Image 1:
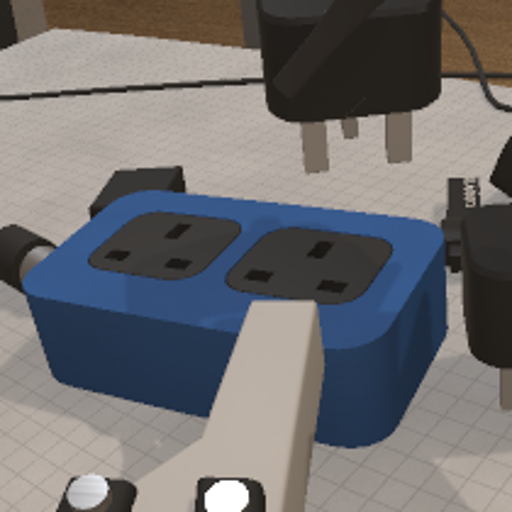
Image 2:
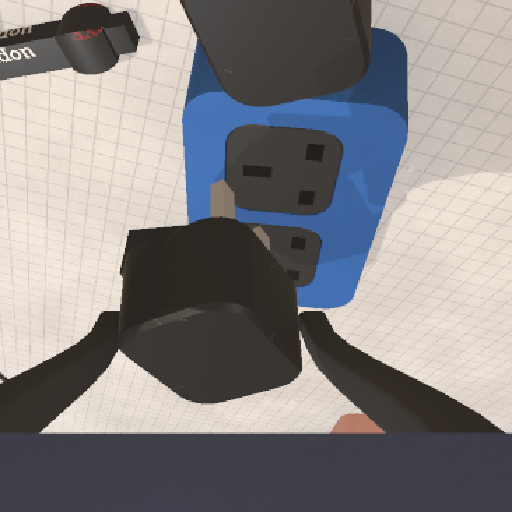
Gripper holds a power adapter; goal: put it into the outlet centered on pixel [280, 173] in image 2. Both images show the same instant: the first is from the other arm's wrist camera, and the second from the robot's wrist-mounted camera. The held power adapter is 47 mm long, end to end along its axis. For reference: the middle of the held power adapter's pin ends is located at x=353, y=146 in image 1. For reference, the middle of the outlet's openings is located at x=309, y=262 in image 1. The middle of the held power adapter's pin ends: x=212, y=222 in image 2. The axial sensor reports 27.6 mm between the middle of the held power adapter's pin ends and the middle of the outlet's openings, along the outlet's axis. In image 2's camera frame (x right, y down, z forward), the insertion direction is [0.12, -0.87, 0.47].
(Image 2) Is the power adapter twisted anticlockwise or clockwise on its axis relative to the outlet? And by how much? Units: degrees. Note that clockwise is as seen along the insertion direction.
Anticlockwise, 30°

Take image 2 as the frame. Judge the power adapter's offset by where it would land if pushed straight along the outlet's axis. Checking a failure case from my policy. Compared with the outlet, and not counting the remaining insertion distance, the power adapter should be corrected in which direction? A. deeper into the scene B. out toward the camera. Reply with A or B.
A

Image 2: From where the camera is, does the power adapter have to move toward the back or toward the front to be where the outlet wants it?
back

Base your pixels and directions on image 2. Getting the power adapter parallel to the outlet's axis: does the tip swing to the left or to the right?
Right

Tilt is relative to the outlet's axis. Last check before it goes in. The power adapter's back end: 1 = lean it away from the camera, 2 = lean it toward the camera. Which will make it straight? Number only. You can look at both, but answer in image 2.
1

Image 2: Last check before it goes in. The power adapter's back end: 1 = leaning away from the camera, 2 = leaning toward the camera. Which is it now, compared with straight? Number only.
2
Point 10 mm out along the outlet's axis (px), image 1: x=305, y=231
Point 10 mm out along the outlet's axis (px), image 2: x=278, y=198
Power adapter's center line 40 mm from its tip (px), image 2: x=212, y=337
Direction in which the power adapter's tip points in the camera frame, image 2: [0.00, -0.83, 0.56]
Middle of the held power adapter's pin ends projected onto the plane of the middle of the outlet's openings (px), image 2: x=223, y=151
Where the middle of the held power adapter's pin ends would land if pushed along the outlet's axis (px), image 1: x=361, y=234
